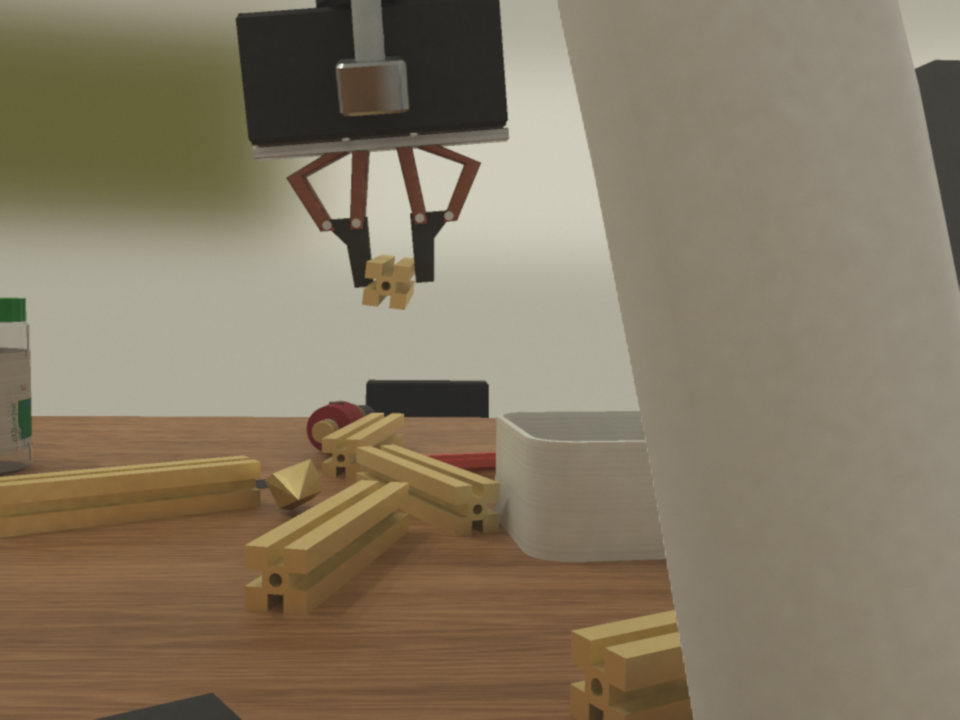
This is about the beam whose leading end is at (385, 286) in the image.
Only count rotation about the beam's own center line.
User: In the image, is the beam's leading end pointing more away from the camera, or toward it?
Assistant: Toward

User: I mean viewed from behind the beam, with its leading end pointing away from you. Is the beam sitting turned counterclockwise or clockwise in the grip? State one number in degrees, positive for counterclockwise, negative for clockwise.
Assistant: 11.7

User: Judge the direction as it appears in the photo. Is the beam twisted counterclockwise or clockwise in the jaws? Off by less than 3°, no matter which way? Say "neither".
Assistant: Clockwise
